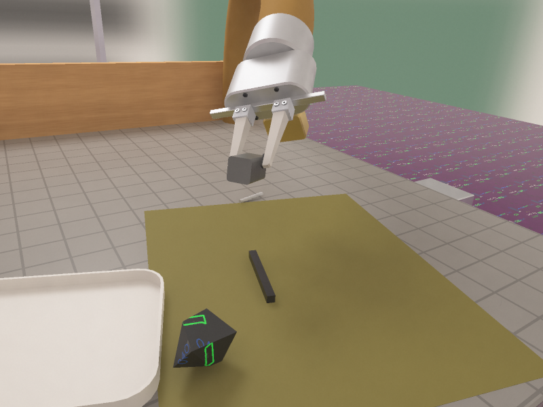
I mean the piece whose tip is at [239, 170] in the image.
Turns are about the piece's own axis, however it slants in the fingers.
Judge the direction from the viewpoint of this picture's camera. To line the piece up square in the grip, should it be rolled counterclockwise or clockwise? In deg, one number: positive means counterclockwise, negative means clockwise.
15
